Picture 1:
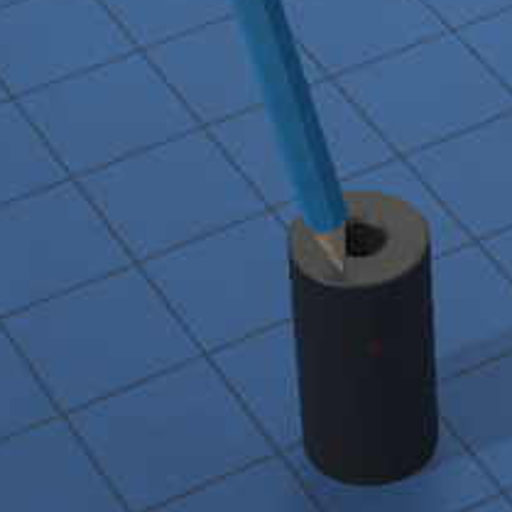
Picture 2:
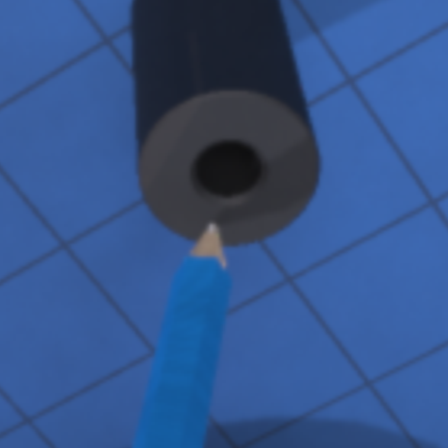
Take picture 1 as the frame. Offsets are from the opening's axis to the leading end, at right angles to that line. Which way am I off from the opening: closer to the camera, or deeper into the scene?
Closer to the camera.
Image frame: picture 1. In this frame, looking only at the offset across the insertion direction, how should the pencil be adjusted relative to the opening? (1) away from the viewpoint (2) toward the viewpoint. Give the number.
1
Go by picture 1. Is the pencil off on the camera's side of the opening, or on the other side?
the camera's side
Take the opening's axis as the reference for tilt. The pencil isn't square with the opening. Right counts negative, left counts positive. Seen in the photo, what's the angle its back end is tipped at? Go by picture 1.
11°
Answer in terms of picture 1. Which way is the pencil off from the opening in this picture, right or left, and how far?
Left, 2.8 mm
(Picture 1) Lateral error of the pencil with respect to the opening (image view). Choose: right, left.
Left
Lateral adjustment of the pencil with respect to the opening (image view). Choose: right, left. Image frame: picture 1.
Right
